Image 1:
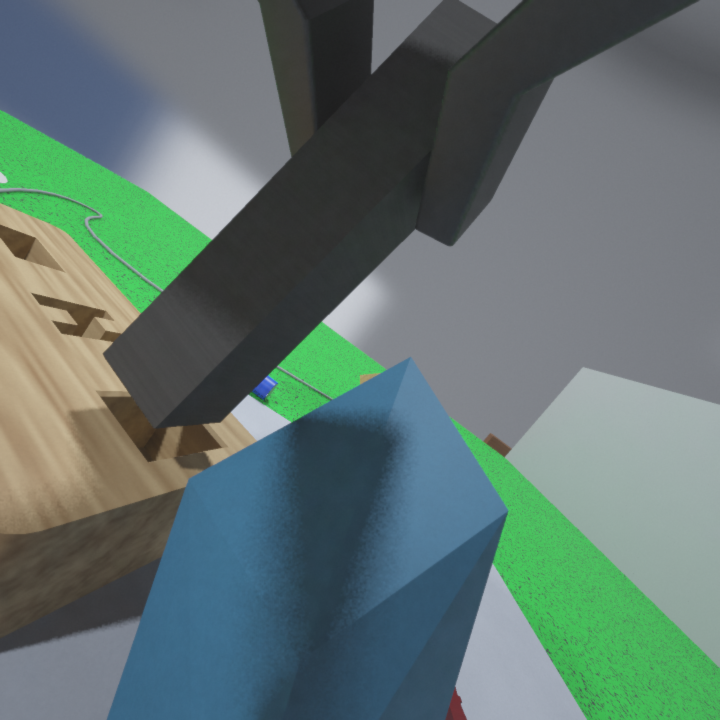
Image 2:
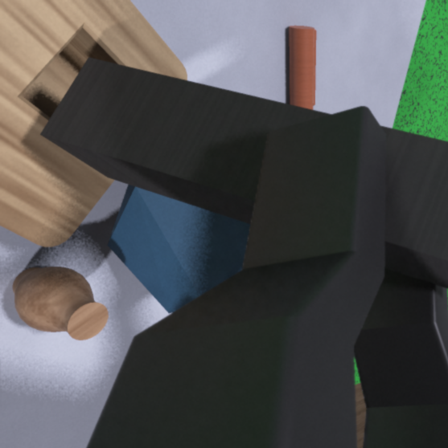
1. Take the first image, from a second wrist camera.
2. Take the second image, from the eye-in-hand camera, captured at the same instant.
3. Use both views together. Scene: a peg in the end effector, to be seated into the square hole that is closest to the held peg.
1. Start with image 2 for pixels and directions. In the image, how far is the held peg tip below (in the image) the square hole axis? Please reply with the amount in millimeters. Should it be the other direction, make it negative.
6.1

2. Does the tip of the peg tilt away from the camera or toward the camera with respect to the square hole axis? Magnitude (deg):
toward, 8.5°

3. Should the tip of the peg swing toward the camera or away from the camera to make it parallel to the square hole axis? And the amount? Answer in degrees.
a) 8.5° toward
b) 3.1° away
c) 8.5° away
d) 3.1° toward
c

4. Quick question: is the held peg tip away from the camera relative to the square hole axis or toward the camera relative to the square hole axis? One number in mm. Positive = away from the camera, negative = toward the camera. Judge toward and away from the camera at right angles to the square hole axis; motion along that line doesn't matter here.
-2.5

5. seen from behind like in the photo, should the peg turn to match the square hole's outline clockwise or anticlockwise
clockwise

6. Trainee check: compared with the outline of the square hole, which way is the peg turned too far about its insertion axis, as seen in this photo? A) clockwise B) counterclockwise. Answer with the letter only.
B
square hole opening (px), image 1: (167, 421)
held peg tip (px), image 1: (165, 393)
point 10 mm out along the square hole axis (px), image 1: (187, 392)
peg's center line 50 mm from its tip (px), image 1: (307, 249)
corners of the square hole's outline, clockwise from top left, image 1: (101, 393), (180, 394), (224, 445), (150, 459)
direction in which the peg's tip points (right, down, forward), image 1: [-0.71, 0.70, 0.05]
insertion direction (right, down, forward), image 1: [-0.60, 0.79, 0.11]
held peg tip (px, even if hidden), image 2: (96, 120)
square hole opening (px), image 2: (90, 93)
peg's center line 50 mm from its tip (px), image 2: (258, 166)
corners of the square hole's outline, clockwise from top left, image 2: (84, 28), (146, 91), (96, 153), (23, 96)
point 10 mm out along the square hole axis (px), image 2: (113, 101)
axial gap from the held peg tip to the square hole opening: 9.5 mm
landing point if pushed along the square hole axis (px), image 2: (75, 112)
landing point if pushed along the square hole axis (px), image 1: (144, 423)
